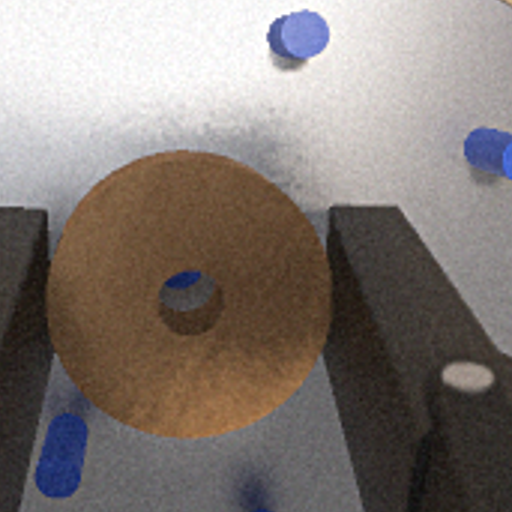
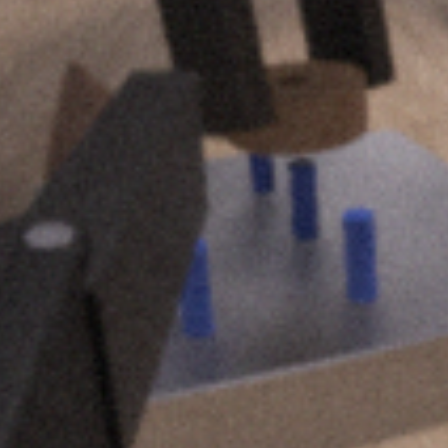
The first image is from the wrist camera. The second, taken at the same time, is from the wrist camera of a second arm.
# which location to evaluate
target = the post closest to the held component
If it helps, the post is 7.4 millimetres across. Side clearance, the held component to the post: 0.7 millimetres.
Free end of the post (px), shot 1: (178, 265)
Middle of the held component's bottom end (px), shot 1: (184, 281)
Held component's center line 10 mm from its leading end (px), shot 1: (188, 296)
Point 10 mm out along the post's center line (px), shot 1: (179, 279)
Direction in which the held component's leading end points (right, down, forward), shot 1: [-0.03, -0.08, 1.00]
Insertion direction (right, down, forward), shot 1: [0.00, -0.08, 1.00]
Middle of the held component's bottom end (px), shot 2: (296, 131)
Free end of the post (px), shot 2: (301, 162)
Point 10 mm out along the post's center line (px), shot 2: (299, 126)
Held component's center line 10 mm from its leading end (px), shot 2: (293, 94)
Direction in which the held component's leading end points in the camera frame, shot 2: [0.06, 0.98, 0.21]
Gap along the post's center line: 8.9 mm
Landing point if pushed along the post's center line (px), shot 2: (298, 163)
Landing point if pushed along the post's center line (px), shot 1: (182, 268)
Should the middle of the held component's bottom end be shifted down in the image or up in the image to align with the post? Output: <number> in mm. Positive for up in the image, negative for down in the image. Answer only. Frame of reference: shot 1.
0.5
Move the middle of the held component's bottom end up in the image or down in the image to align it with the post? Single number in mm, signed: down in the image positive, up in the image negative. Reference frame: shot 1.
-0.5
